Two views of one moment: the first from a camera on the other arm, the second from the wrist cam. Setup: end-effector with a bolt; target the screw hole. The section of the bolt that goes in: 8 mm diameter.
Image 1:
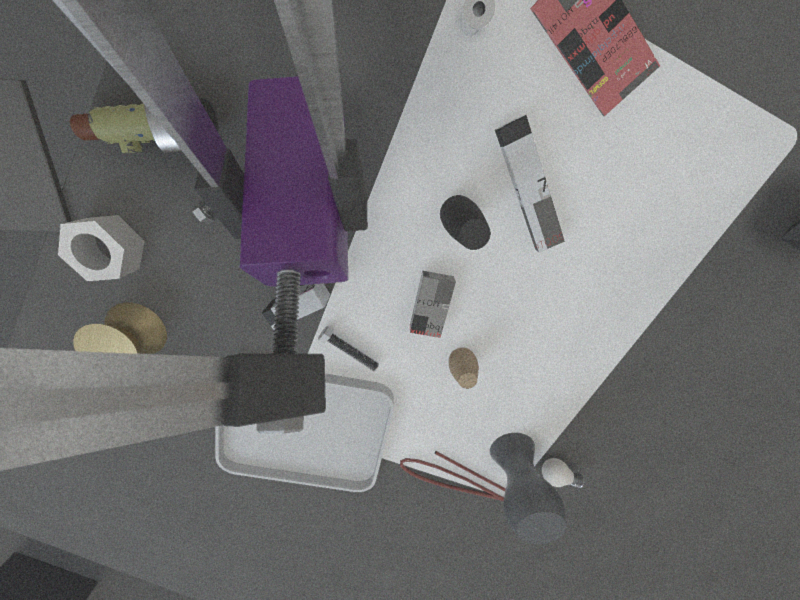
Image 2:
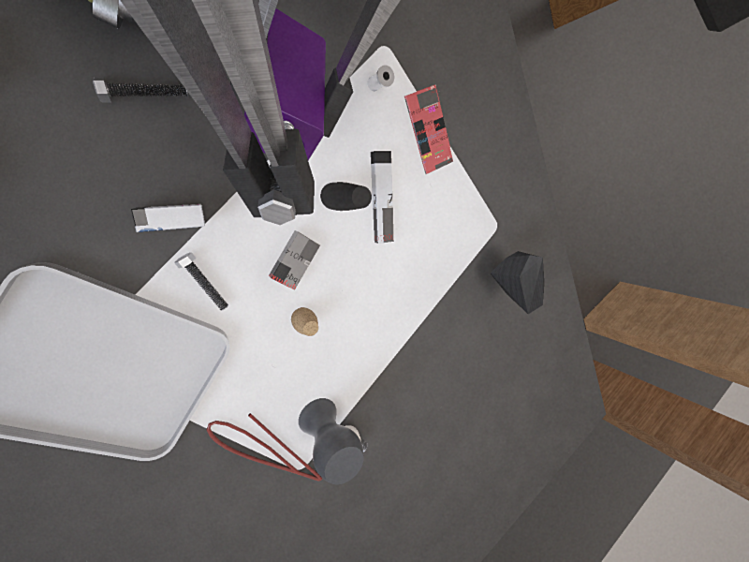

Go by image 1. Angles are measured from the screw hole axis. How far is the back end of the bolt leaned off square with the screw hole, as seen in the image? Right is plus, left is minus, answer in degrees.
-2°
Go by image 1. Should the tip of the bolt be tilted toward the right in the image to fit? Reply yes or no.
no
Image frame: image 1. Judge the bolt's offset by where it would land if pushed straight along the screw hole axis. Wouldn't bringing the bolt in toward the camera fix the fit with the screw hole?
No
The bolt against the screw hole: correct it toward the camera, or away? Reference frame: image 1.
away
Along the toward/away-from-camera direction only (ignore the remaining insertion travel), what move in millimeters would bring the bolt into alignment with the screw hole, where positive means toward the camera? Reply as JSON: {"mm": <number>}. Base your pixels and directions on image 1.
{"mm": -6.8}
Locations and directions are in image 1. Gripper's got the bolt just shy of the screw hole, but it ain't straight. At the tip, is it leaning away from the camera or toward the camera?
Away
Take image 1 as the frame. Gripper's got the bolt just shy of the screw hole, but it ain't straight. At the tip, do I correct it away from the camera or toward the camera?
Toward
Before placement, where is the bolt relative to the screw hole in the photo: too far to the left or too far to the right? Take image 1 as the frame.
It's too far to the left.
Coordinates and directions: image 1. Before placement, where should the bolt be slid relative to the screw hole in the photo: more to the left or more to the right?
It should be slid more to the right.
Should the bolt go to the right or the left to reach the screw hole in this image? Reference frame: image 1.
The right
